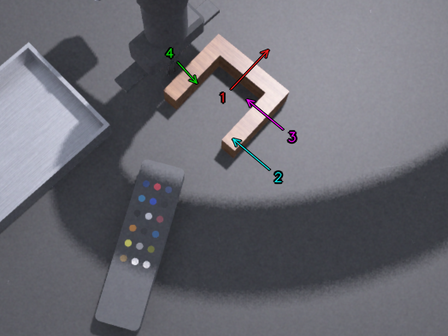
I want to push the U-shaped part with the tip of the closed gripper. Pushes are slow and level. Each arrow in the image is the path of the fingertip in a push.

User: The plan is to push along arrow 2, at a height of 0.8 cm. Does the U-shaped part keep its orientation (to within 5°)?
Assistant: No
